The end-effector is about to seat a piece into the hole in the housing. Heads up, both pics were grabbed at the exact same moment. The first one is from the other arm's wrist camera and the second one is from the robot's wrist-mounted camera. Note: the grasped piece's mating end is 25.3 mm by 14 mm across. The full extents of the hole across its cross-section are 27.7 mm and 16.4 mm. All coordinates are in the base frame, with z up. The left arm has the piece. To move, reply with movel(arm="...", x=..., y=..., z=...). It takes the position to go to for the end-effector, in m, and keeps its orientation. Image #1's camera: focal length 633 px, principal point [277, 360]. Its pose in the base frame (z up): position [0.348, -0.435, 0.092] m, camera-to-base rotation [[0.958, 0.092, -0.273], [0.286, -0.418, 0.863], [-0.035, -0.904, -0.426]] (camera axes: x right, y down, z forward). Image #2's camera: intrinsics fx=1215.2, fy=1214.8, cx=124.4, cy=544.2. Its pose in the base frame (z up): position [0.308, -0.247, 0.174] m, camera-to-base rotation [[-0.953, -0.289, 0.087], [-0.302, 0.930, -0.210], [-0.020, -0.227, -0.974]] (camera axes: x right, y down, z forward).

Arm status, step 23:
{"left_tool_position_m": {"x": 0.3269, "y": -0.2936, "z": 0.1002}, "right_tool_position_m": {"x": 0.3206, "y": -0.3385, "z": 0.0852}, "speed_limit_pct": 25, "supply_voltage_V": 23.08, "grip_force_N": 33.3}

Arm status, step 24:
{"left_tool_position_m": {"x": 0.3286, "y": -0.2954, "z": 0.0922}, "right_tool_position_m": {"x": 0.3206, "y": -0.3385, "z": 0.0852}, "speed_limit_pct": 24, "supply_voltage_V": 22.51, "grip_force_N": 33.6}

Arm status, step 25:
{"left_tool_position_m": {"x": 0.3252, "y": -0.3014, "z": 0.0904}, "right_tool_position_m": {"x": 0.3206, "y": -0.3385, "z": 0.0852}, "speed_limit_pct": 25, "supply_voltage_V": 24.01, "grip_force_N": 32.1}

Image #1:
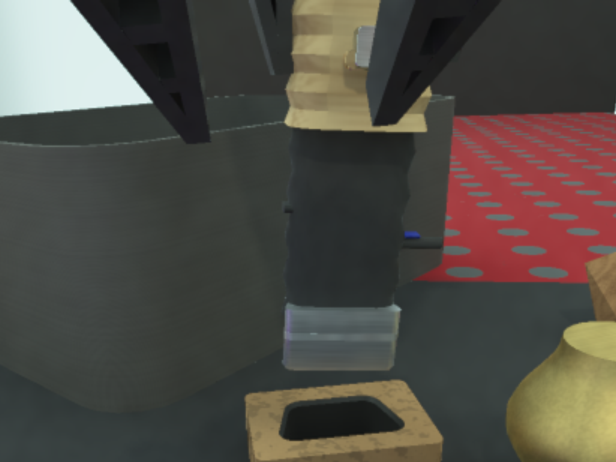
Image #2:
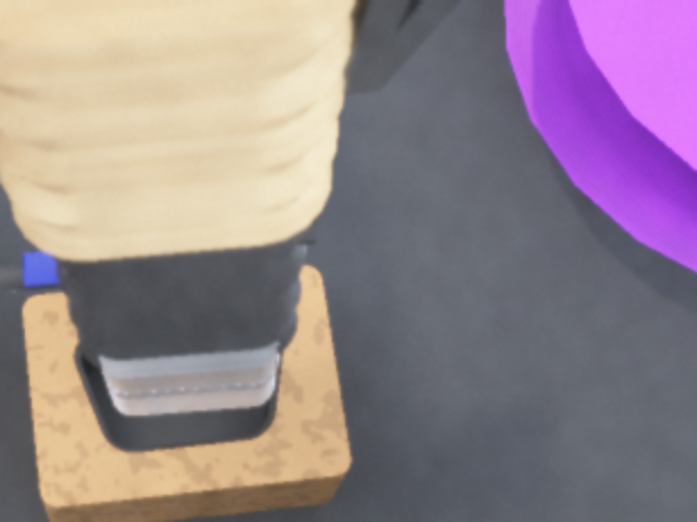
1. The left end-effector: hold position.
movel(arm="left", x=0.3252, y=-0.3014, z=0.0904)
